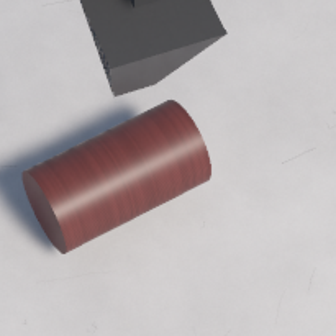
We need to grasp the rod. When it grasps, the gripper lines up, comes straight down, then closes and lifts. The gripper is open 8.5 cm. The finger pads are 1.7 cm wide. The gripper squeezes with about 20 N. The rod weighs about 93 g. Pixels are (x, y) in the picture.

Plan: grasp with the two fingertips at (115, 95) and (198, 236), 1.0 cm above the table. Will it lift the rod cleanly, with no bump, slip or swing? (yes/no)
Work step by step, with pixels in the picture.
Way in: clear.
The fingers overlap it by 3.1 cm from their tips.
Width at the pads: 4.2 cm
Once gripped, the pads press on it about 5° from head-on.
Weight: about 93 g
Center of mass: (116, 176), 2.3 cm horizontally from the middle of where it's gripped
The pads can hold that.
Answer: yes
